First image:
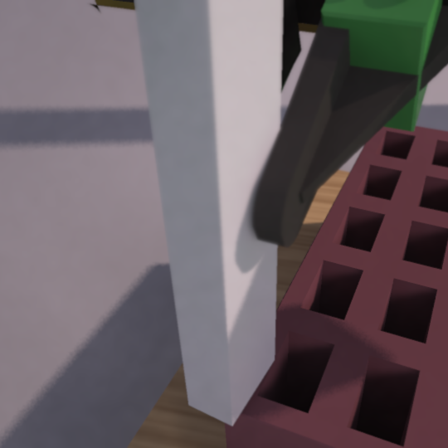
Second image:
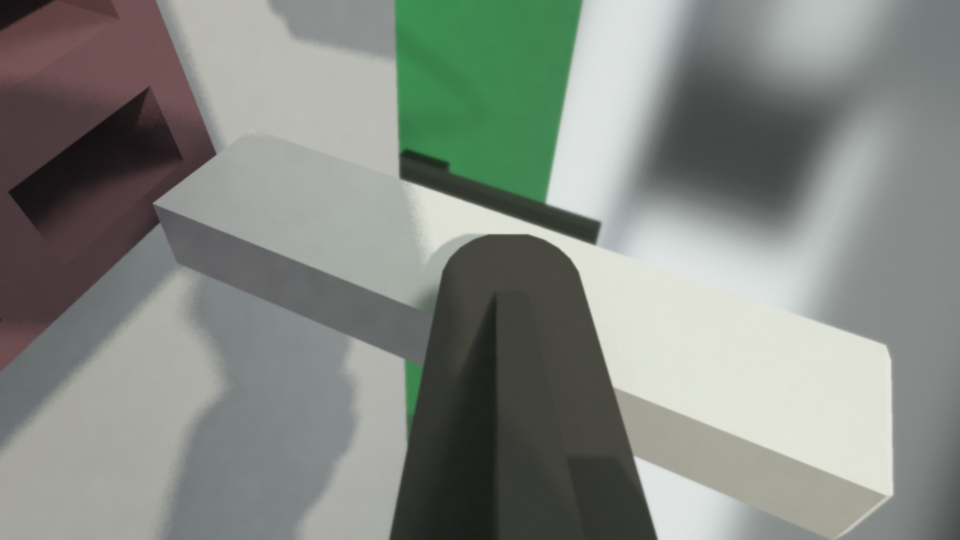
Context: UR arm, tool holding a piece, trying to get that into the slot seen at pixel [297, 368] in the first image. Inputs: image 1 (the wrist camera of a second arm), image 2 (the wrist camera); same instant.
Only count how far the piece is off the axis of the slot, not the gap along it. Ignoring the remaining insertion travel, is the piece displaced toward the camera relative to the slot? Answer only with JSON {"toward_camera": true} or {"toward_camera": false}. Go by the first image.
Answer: {"toward_camera": true}
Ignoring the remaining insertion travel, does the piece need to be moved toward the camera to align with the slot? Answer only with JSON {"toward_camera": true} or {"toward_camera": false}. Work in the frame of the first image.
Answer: {"toward_camera": false}
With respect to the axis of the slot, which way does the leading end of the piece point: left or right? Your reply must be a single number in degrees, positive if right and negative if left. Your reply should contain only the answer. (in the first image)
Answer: 0
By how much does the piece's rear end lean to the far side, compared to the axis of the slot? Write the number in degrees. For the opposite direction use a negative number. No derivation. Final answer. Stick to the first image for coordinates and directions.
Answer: 0
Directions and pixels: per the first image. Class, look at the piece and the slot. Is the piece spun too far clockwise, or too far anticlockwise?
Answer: clockwise
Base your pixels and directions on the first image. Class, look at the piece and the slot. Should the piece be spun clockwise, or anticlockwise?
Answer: anticlockwise
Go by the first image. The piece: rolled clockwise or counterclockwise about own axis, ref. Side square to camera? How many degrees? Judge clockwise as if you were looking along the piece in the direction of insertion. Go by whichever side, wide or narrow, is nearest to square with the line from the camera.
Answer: 33 degrees clockwise
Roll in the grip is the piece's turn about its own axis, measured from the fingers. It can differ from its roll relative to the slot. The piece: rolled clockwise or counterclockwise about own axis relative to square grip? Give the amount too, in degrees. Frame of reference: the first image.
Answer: 5 degrees clockwise
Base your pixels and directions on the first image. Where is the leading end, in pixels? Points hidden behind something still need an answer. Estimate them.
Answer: [233, 384]
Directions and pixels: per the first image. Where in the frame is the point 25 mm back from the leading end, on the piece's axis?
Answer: [229, 297]
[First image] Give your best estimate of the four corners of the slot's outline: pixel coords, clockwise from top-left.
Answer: [288, 330], [334, 344], [308, 413], [257, 395]
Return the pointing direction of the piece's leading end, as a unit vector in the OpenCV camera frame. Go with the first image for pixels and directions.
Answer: [0.00, 0.80, 0.60]
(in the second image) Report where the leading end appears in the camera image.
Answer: [209, 191]
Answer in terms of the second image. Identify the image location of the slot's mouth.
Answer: [108, 174]
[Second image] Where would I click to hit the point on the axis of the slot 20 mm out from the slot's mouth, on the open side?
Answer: [256, 230]
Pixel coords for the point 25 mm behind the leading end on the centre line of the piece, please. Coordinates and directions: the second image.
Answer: [372, 253]
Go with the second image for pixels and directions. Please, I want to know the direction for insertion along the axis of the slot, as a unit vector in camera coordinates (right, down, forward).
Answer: [-0.91, -0.33, 0.24]
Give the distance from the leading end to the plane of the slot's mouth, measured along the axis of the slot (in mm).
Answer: 1.7
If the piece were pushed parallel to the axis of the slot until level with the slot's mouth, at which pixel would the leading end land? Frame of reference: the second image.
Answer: [199, 187]
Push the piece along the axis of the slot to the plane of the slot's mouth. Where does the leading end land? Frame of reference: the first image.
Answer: [233, 389]
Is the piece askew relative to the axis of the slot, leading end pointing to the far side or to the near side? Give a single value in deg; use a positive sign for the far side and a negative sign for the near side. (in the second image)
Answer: 0
